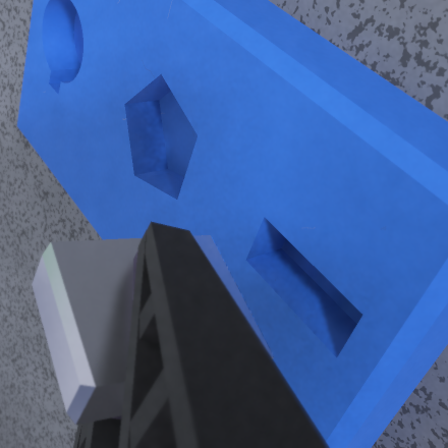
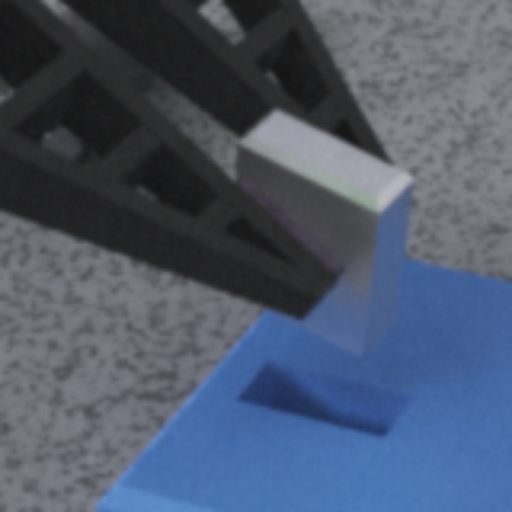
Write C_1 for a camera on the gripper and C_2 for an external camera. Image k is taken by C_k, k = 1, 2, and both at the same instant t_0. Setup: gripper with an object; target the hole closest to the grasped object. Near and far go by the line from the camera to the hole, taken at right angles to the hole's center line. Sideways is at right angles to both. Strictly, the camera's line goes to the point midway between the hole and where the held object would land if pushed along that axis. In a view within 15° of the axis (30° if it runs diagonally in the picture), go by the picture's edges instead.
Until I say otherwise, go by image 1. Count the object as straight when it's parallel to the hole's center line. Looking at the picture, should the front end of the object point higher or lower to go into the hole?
higher

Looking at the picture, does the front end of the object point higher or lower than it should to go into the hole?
lower

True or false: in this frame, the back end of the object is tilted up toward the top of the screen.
True

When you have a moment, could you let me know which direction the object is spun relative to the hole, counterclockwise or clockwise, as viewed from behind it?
Clockwise

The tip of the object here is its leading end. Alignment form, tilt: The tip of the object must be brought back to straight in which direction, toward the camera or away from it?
The tip must be brought back 2° away from the camera.

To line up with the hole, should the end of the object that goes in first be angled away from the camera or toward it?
away

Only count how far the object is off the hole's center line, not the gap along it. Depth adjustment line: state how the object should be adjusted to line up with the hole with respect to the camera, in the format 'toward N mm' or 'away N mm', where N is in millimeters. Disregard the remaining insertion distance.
away 1 mm
